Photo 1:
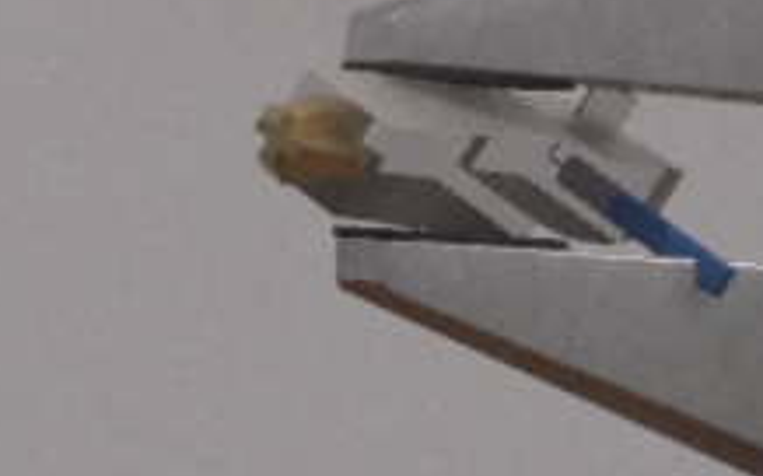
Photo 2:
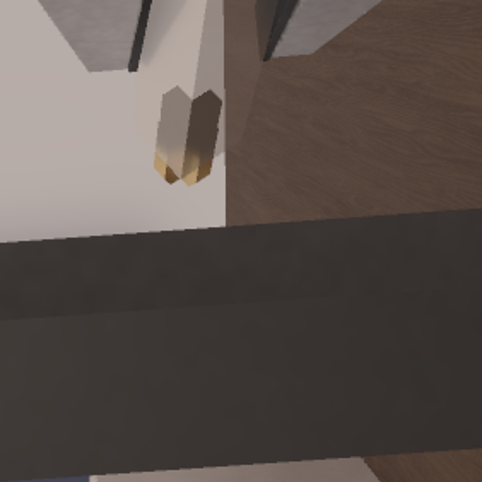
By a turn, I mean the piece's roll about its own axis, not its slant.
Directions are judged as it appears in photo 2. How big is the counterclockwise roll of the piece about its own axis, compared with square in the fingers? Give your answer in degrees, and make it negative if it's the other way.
+31
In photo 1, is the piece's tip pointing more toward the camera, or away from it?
Toward
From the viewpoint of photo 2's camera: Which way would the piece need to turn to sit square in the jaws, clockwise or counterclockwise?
Clockwise
